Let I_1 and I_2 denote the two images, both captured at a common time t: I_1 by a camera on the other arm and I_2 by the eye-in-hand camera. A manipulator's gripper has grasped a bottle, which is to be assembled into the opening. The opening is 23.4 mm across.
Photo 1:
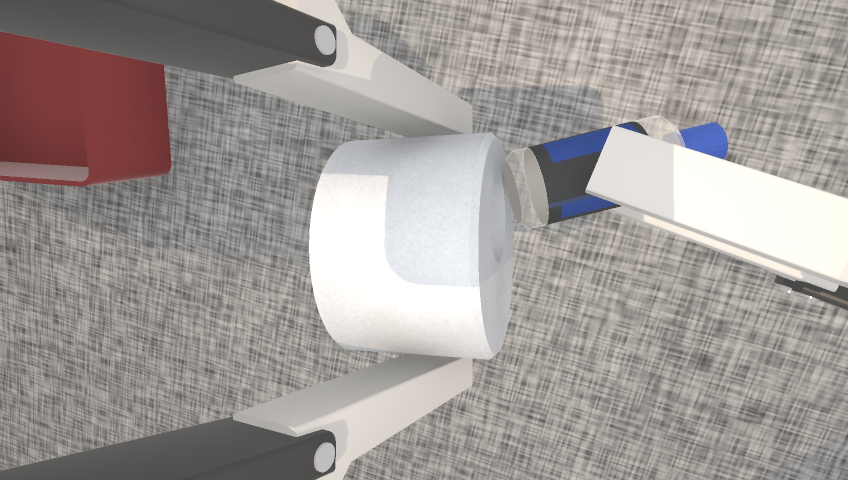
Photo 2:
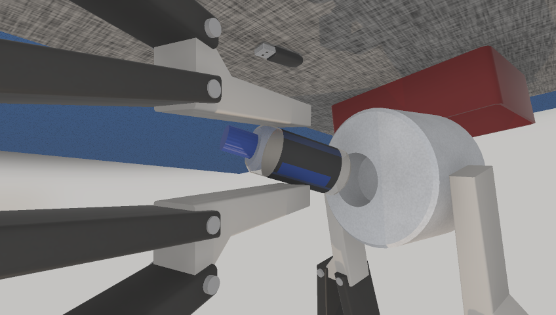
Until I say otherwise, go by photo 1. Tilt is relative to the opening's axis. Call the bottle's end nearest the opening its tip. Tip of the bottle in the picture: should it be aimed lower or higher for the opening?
higher
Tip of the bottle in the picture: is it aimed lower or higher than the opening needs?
lower
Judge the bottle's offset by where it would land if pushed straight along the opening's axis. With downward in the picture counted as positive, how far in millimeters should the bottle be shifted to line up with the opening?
+6.2 mm
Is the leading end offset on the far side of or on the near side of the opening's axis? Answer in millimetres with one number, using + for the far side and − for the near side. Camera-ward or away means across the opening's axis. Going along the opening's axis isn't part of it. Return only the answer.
2.8
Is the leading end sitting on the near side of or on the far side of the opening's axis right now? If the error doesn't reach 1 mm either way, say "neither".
far side
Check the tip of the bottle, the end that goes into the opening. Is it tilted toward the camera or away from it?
Toward the camera
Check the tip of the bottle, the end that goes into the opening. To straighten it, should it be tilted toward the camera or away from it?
Away from it
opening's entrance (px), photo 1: x=498, y=216
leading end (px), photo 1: x=512, y=192
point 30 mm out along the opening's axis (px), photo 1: x=623, y=215
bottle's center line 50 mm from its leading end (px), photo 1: x=701, y=145
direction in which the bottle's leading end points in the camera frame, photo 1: [-0.97, 0.24, 0.02]
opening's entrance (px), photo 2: x=355, y=179
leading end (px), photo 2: x=339, y=173
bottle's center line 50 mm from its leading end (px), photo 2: x=233, y=140
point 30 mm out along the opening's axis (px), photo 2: x=302, y=183
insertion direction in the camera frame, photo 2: [0.80, 0.00, 0.59]
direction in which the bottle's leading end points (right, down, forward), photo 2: [0.89, 0.28, 0.36]
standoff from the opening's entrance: 3.2 mm
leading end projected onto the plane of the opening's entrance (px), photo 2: x=344, y=173
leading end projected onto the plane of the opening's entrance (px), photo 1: x=500, y=192
